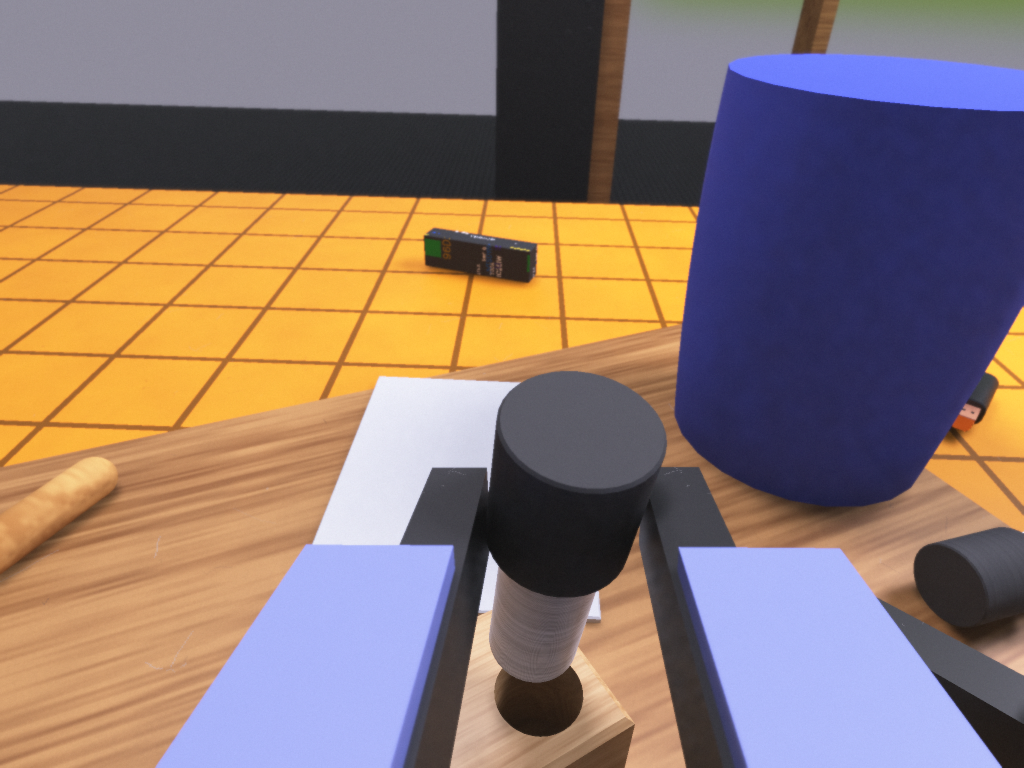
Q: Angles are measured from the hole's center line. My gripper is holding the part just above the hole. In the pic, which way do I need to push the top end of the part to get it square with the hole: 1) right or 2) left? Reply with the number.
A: 2
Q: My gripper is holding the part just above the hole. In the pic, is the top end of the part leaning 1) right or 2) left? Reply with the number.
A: 1
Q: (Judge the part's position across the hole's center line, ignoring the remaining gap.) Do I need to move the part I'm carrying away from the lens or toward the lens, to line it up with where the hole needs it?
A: I need to move it toward the lens.
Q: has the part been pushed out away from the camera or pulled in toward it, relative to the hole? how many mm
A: pushed out away from the camera, 3.6 mm
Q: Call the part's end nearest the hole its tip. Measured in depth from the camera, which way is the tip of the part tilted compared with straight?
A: Away from the camera
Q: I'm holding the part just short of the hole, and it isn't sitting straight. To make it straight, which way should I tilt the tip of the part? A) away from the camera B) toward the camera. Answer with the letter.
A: B
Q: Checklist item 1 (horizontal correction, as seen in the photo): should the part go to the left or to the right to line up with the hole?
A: Right
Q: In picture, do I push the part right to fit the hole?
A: Yes
